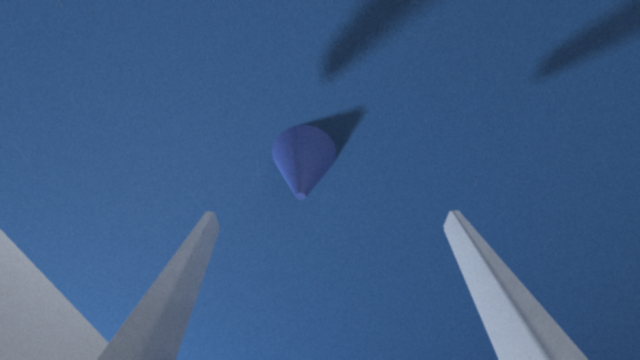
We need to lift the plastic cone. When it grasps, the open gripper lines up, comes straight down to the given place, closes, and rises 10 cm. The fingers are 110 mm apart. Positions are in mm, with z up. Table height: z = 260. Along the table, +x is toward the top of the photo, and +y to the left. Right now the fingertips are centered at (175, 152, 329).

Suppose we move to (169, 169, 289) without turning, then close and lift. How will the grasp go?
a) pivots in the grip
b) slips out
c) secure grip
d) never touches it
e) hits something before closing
c

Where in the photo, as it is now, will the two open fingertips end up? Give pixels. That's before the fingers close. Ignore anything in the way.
(211, 179) and (392, 179)

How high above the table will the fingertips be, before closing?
29 mm

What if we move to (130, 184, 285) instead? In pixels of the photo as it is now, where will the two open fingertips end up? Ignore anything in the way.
(204, 219) and (360, 218)

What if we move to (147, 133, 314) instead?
(268, 235) and (457, 234)
